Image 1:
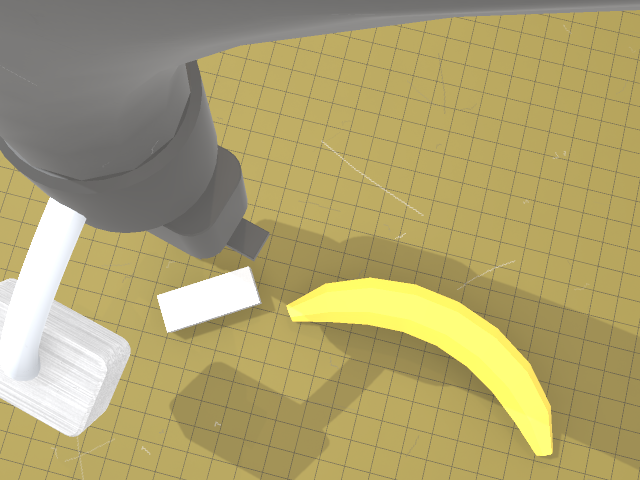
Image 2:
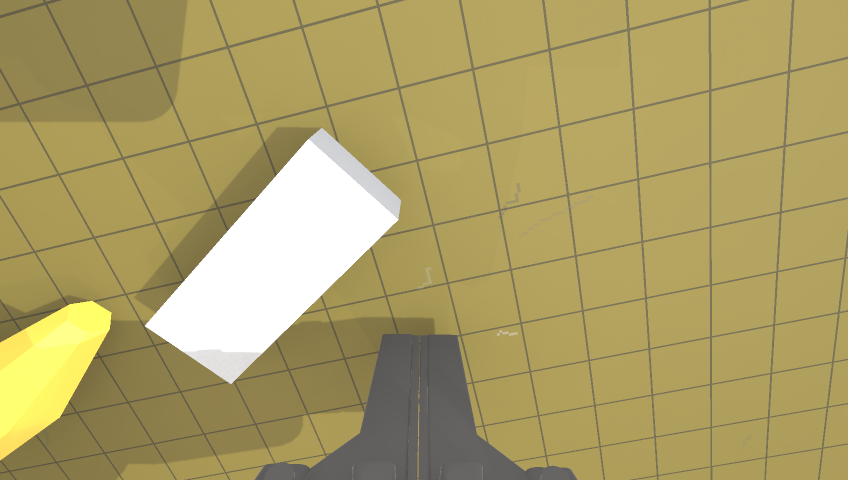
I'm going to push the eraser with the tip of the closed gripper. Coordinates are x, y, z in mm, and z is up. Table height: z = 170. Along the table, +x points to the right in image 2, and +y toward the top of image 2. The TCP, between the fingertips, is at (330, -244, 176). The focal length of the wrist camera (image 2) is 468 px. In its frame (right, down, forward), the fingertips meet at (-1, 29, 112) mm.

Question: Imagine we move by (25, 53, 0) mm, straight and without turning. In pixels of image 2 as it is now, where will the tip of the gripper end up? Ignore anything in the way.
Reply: (547, 142)

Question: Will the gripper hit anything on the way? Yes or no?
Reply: No
